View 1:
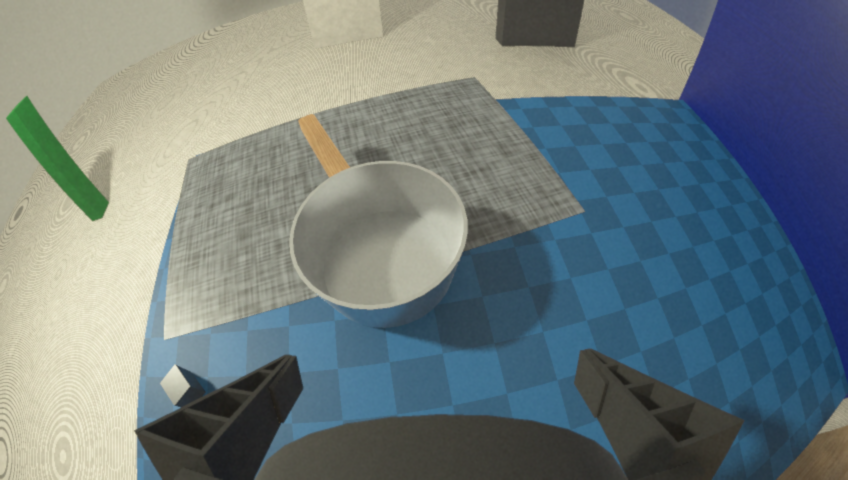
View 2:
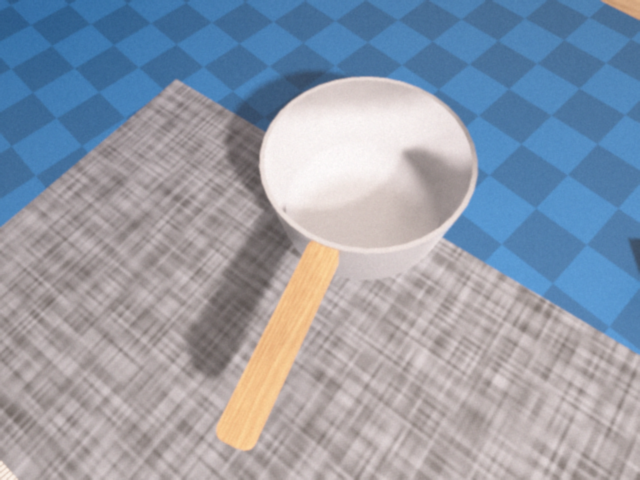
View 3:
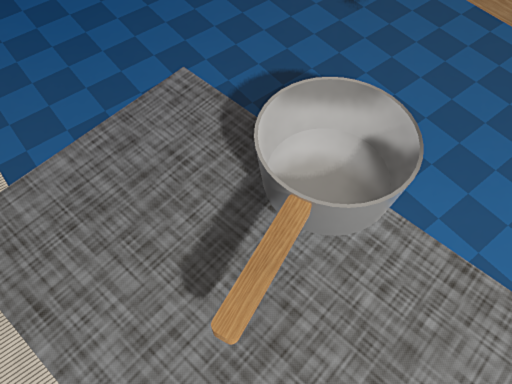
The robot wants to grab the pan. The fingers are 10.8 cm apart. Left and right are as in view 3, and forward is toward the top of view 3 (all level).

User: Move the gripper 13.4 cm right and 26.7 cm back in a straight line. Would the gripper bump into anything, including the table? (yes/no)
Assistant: no
